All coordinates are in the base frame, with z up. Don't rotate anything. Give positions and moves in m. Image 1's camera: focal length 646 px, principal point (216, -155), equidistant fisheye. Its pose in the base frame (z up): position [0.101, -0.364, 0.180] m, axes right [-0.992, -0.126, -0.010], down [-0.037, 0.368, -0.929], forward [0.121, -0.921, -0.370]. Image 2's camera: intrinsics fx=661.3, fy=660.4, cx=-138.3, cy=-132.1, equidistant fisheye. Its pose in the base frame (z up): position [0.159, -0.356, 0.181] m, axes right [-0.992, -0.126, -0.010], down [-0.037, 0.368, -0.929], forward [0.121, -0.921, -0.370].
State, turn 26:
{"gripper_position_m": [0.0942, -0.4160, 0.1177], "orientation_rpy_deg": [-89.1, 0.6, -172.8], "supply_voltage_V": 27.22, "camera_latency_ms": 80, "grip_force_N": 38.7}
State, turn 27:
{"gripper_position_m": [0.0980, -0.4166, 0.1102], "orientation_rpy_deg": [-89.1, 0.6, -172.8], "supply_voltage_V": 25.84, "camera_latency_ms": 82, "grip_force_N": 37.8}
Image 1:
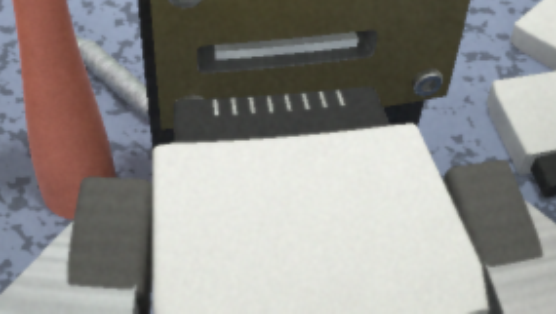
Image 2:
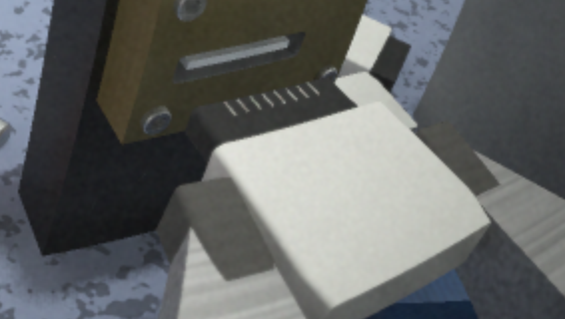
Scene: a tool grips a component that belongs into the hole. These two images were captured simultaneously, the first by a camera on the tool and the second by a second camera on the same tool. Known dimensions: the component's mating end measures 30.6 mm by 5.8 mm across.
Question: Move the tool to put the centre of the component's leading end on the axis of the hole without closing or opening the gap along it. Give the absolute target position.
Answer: [0.0936, -0.4176, 0.1100]
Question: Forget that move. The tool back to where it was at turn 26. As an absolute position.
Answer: [0.0942, -0.4160, 0.1177]
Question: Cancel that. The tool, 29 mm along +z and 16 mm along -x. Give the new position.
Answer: [0.0820, -0.4166, 0.1392]
